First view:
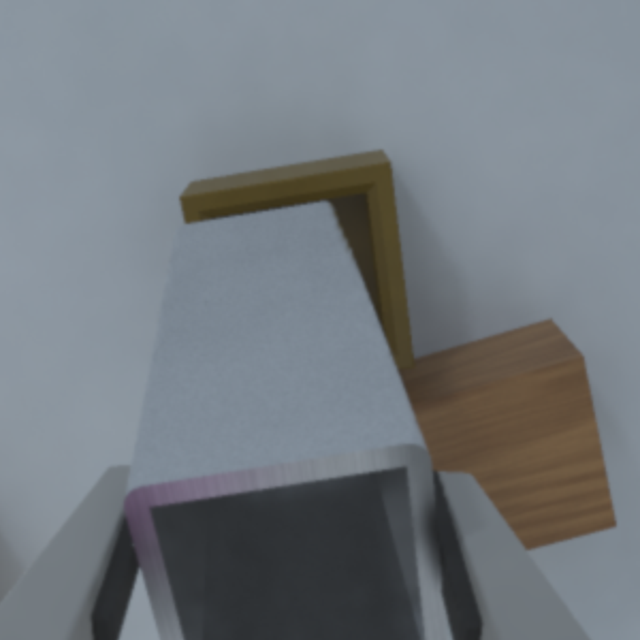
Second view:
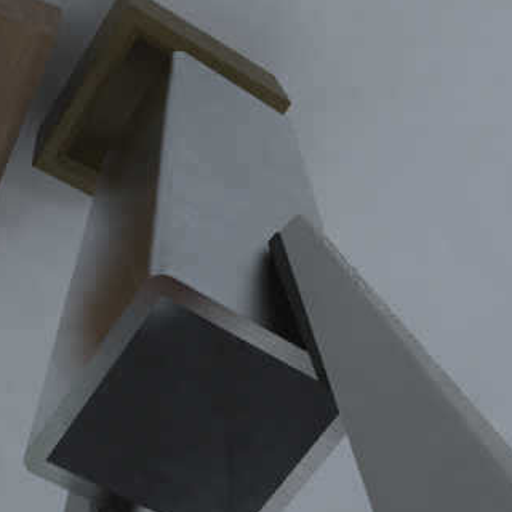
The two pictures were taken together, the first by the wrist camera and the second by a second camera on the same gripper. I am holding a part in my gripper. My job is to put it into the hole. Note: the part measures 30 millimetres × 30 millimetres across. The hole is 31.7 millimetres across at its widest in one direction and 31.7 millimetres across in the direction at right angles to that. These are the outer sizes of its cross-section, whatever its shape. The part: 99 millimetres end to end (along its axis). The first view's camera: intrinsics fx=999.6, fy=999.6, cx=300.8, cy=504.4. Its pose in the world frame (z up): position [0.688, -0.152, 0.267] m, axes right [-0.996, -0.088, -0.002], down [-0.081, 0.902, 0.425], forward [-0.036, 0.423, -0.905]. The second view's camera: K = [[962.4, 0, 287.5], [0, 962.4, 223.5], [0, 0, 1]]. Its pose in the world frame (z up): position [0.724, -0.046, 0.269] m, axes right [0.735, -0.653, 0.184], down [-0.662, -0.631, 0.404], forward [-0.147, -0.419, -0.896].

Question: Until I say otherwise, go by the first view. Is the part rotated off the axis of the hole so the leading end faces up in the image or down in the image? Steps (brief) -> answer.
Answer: Leading end at (266, 292)
50 mm back along its center line: (277, 399)
If it were straight, that would be at (255, 373)
The difference has a component of 26.2 px down in the image
At about 6.61 px/mm, that's 26.2 / 6.61 = 4.0 mm
Its tail end leans asin(4.0 / 50) = 5° that way, so its leading end points up in the image
Answer: up

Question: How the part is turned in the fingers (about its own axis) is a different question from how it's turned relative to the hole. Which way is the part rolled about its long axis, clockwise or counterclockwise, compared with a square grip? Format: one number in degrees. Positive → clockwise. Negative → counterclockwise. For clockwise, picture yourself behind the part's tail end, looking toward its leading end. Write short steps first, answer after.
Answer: Across its leading end, its midline runs from (188, 305) to (345, 279)
Square in the fingers, that would run from (186, 292) to (345, 292)
So it's rolled about 10° counterclockwise
Answer: -10

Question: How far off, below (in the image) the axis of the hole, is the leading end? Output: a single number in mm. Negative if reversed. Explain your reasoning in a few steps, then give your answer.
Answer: Leading end at (266, 292), hole at (301, 285)
Gap along the axis ≈ 16.9 mm
Pushed straight in, it lands at (269, 273)
Its miss has a component of 12.4 px up in the image
Scale that way ≈ 4.89 px/mm
Offset = 12.4 / 4.89 = 2.5 mm
Answer: -2.5

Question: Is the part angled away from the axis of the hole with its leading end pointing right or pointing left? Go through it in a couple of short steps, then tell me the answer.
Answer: Leading end at (266, 292)
50 mm back along its center line: (277, 399)
If it were straight, that would be at (255, 373)
The difference has a component of 21.8 px right
At about 6.92 px/mm, that's 21.8 / 6.92 = 3.2 mm
Its tail end leans asin(3.2 / 50) = 4° that way, so its leading end points left
Answer: left
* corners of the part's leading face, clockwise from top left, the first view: (171, 226), (334, 199), (354, 353), (203, 378)
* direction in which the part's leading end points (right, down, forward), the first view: [-0.06, -0.49, 0.87]
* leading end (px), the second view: (198, 145)
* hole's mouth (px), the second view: (163, 134)
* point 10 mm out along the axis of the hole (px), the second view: (166, 149)
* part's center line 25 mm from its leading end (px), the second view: (198, 189)
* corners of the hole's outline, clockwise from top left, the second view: (138, 37), (260, 111), (186, 222), (64, 158)
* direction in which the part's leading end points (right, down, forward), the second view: [-0.08, -0.40, 0.91]
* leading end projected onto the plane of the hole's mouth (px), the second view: (191, 120)

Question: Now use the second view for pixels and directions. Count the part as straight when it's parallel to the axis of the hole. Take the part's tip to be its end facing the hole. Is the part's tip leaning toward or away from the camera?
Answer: It's leaning away from the camera.

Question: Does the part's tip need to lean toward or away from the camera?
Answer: It needs to lean toward the camera.
